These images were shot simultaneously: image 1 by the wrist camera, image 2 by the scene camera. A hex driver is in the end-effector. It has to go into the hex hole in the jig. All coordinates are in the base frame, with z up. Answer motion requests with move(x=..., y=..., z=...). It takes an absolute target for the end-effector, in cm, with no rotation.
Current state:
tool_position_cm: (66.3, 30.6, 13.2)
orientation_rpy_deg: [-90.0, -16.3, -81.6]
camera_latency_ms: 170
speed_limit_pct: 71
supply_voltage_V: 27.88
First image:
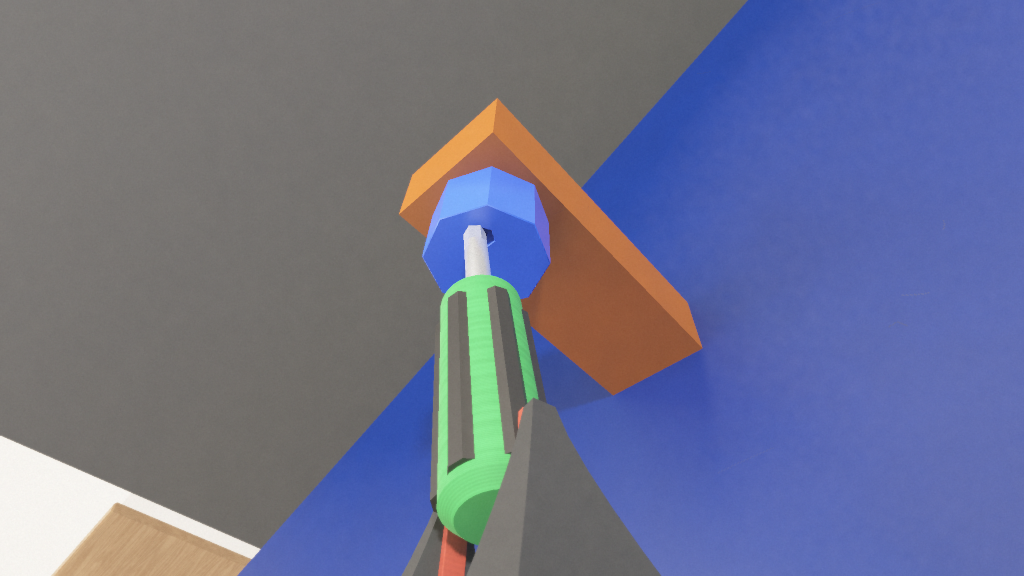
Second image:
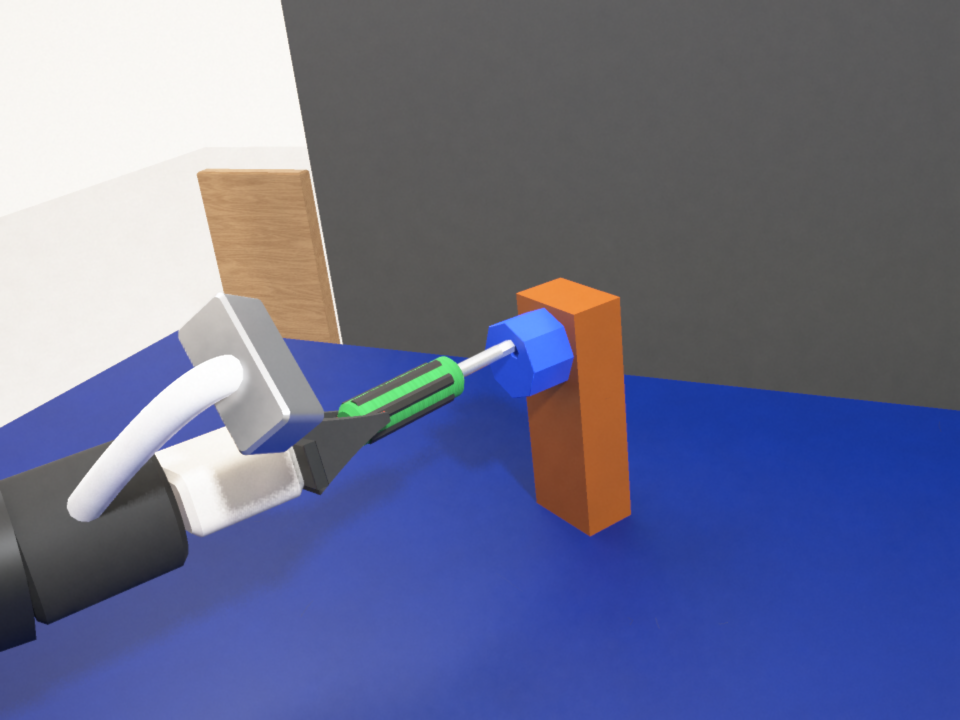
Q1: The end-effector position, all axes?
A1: (66.3, 30.6, 13.2)
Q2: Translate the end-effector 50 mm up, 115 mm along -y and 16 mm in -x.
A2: move(x=64.7, y=19.1, z=18.2)
